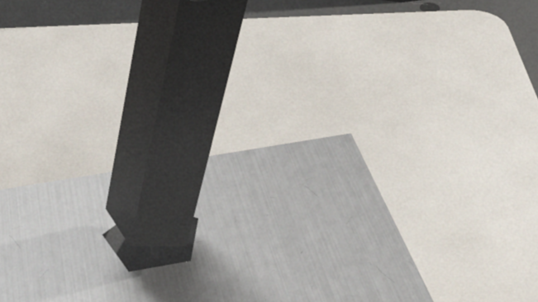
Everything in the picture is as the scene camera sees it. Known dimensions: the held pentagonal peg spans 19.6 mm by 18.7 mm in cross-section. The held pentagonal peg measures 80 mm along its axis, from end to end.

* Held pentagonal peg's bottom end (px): (152, 219)
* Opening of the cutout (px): (153, 237)
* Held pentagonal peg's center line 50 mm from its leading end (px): (194, 24)
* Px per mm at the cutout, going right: 4.5
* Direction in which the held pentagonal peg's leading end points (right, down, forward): [-0.21, 0.75, 0.63]
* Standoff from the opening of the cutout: 0.74 cm
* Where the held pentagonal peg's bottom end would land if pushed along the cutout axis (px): (155, 243)
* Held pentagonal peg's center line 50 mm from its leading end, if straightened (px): (130, 22)
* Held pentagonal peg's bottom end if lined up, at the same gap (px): (150, 212)
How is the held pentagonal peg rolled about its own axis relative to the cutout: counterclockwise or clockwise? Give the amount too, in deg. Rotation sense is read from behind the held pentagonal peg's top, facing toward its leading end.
0°
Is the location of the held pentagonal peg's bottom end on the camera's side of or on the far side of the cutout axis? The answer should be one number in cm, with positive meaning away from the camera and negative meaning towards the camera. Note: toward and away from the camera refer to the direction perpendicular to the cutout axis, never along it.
-0.20
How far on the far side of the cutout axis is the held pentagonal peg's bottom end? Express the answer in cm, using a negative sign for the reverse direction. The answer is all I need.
-0.20
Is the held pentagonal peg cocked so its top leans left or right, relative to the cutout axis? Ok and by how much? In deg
Right, 13°
